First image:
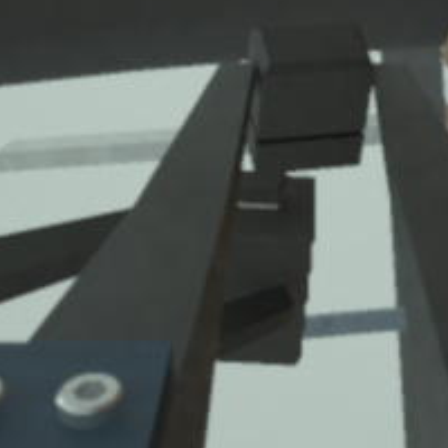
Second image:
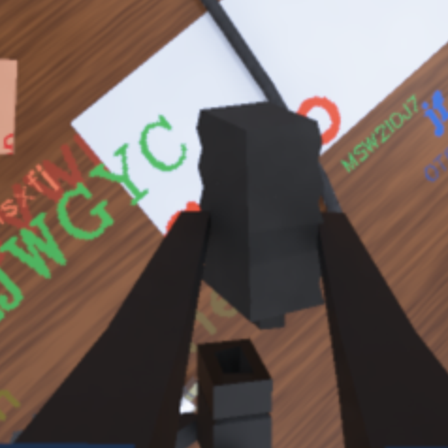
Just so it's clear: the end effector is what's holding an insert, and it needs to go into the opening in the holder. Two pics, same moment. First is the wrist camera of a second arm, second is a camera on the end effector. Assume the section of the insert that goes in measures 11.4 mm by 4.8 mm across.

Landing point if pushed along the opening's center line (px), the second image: (260,373)
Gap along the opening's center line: 12 mm
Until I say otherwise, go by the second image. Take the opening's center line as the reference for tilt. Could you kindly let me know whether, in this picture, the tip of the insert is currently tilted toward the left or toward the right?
The tip is tilted toward the right.
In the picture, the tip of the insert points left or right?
right
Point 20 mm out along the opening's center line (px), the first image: (292,223)
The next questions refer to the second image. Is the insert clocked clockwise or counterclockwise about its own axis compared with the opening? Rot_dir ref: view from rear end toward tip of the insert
Counterclockwise
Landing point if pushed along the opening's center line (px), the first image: (260,132)
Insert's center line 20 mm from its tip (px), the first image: (251,254)
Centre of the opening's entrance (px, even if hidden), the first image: (301,146)
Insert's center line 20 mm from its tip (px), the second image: (259,226)
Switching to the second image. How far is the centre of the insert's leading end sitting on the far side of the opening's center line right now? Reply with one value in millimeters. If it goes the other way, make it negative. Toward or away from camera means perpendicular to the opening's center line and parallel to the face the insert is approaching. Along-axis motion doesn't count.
-5
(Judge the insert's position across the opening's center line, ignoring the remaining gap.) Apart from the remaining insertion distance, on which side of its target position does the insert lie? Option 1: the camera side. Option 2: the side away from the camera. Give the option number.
1
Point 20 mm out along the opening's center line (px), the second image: (233,271)
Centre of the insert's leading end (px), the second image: (261,319)
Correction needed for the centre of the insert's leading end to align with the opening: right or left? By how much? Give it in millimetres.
6 mm left
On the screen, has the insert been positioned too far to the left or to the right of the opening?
It has been positioned too far to the right.
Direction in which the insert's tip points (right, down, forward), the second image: [0.02, 0.98, 0.18]
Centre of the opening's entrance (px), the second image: (232,360)
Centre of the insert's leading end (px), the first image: (257,178)
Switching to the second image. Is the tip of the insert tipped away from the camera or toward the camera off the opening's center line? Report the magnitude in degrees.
1° away
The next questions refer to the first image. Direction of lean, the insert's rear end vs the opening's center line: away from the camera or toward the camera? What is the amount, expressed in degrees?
2° toward
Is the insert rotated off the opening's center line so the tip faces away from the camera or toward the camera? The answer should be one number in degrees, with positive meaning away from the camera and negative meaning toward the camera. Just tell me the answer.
2
